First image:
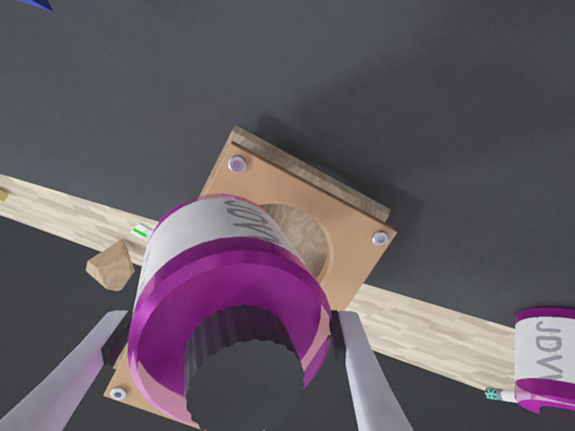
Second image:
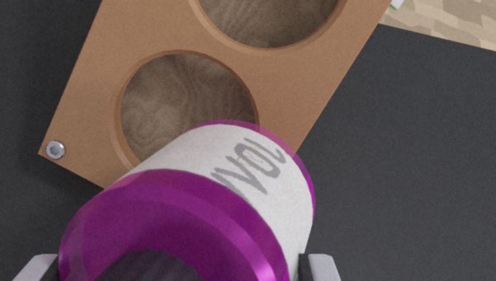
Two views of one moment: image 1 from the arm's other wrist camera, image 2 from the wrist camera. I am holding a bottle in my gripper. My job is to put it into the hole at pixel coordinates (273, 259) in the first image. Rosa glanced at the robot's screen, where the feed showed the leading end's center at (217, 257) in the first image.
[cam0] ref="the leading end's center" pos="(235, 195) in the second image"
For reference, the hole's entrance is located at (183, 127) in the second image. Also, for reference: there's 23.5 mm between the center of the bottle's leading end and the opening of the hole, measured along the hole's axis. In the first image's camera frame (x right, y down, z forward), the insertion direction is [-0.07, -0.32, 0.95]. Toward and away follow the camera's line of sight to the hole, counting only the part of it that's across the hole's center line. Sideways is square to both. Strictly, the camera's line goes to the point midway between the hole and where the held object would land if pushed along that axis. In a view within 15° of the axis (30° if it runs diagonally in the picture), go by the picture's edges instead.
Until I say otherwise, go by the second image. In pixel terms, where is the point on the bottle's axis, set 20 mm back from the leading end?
(211, 228)
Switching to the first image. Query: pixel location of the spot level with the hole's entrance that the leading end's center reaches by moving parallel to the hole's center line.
(223, 232)
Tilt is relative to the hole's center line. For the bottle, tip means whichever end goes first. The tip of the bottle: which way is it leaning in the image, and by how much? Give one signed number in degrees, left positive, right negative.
11°
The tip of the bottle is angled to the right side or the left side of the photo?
It is angled to the left side.
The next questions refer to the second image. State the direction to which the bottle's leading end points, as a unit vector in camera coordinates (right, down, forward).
[0.26, -0.29, 0.92]
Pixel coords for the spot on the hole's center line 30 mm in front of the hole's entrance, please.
(159, 159)
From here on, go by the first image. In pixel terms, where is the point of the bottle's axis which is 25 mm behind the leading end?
(225, 294)
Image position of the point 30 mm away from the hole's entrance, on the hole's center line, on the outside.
(276, 298)
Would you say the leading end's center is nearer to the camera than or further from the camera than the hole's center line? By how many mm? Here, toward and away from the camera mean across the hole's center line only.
11 mm nearer
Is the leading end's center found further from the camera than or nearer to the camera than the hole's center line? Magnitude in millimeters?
11 mm nearer
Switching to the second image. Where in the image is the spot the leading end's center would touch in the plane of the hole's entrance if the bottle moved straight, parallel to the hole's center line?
(242, 165)
